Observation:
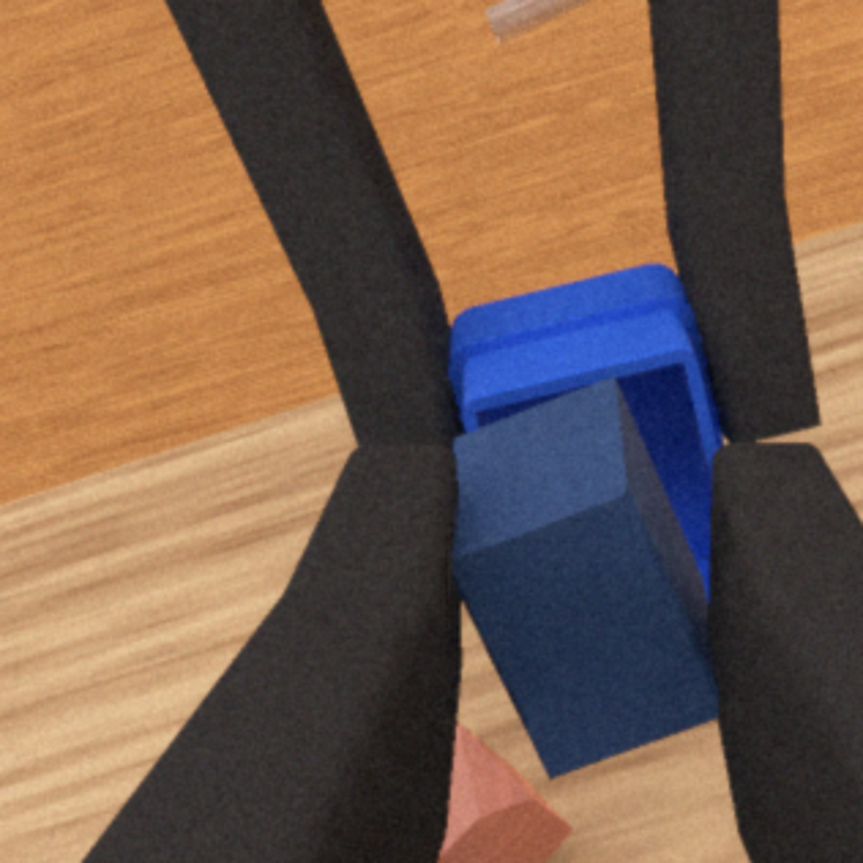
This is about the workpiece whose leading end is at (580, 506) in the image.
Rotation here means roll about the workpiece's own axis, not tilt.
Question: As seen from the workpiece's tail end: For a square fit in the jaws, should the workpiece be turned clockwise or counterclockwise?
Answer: Clockwise
